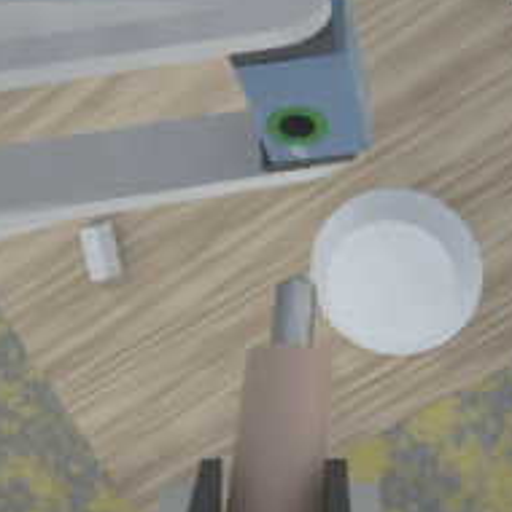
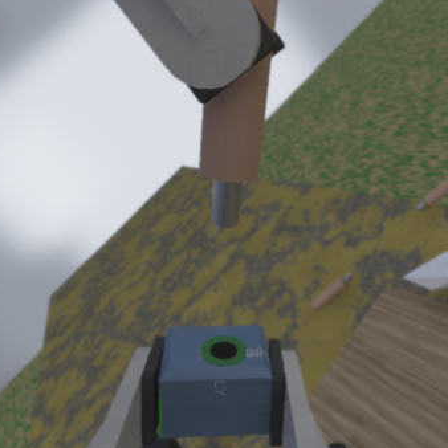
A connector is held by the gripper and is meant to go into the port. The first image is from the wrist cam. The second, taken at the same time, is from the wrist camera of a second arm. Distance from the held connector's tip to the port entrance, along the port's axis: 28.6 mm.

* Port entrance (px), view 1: (296, 126)
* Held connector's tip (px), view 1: (297, 283)
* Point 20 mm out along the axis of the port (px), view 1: (292, 233)
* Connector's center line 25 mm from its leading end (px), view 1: (279, 474)
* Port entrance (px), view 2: (223, 350)
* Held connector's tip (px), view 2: (224, 224)
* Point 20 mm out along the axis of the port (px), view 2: (227, 266)
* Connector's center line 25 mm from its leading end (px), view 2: (235, 97)
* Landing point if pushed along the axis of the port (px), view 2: (219, 346)
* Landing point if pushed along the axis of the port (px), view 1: (302, 122)

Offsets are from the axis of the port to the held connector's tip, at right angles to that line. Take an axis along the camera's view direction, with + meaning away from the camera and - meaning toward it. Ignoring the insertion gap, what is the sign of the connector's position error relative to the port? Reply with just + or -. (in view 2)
+

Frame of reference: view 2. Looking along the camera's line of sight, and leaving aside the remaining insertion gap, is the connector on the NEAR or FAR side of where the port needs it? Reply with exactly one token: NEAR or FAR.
FAR

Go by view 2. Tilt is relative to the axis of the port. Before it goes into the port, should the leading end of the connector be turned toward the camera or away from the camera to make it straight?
toward

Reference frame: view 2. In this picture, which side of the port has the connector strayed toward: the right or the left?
It has strayed toward the left.

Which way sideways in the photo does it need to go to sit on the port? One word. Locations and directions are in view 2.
right

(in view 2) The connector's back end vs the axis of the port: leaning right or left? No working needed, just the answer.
Right

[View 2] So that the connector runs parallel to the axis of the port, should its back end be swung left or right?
Left

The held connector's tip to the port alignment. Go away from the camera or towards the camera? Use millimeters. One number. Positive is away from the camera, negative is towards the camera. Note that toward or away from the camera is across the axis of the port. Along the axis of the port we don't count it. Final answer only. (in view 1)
1

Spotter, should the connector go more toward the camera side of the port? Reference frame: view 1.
No
